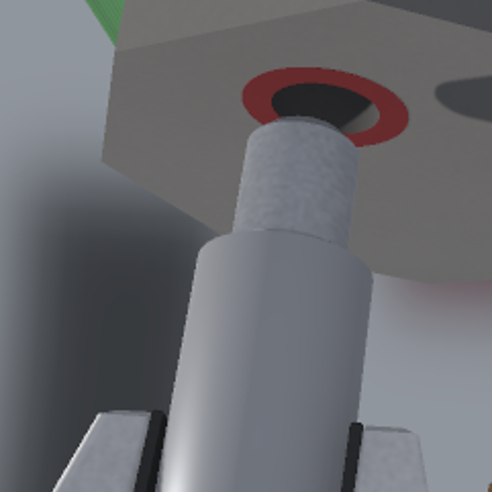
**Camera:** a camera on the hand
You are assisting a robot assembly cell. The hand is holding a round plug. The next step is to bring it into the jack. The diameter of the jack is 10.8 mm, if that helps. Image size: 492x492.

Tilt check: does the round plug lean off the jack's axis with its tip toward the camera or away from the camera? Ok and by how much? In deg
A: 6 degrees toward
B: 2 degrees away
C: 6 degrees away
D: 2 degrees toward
C
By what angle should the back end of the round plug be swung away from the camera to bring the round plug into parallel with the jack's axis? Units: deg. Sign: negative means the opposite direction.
6
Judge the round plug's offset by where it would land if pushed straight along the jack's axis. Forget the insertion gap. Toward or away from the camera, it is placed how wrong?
Too much toward the camera
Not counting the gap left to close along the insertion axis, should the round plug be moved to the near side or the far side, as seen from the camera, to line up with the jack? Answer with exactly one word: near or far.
far
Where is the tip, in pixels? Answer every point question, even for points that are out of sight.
(305, 137)
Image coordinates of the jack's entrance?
(325, 109)
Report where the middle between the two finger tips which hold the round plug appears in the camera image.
(263, 432)
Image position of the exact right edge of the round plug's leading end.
(344, 143)
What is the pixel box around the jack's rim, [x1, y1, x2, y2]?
[271, 82, 379, 134]
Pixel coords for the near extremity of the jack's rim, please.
(329, 84)
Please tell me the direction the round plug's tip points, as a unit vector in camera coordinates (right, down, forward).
[0.09, -0.92, 0.39]
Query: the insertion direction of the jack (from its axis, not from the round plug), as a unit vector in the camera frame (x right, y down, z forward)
[0.11, -0.95, 0.30]
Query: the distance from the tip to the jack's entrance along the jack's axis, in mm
5 mm
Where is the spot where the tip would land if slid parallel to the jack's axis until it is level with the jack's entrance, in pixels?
(312, 87)
